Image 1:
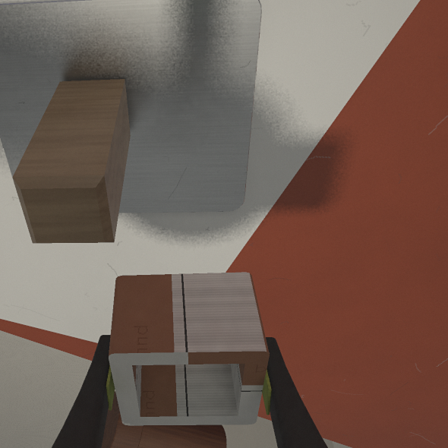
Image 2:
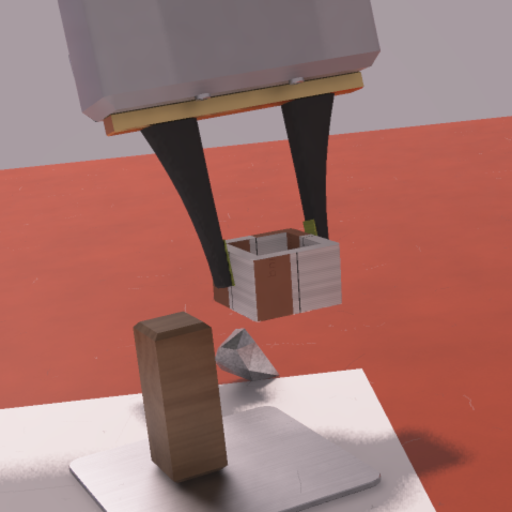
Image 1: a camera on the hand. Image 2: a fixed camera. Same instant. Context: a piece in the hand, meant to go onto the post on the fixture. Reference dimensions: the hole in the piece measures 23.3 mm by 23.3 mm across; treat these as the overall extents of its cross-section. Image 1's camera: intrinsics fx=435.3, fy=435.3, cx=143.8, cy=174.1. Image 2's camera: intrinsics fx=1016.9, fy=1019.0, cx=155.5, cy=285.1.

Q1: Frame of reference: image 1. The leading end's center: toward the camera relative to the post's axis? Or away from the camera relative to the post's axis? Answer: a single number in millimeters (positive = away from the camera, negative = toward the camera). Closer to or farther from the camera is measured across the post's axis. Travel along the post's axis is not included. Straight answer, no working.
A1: +23
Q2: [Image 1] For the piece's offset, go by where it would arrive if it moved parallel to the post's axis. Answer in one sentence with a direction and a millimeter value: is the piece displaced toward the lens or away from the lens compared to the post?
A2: It is displaced 23 mm away from the lens.
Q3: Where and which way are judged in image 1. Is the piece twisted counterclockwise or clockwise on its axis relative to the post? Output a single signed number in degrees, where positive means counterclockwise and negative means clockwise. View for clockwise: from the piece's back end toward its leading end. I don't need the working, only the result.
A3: 0
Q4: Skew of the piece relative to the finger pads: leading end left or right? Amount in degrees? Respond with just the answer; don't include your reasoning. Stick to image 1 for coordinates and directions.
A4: 2° left
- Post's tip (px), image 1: (64, 217)
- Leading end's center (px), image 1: (183, 314)
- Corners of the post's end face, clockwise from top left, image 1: (20, 189), (95, 187), (104, 242), (36, 243)
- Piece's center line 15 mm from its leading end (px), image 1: (187, 369)
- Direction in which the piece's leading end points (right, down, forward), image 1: [0.02, -0.60, 0.80]
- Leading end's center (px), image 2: (276, 301)
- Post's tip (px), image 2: (170, 321)
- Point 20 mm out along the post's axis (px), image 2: (163, 267)
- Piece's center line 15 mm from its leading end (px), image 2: (273, 258)
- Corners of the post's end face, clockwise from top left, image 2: (139, 321), (183, 311), (203, 321), (157, 333)
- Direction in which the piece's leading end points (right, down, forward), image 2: [0.09, 0.96, 0.26]
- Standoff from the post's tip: 7 mm
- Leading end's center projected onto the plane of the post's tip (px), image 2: (278, 321)
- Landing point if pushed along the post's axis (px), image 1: (183, 292)
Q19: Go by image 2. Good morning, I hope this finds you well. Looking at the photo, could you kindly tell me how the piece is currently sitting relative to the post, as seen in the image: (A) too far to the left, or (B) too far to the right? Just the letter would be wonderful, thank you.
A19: B
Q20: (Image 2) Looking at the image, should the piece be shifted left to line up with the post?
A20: Yes
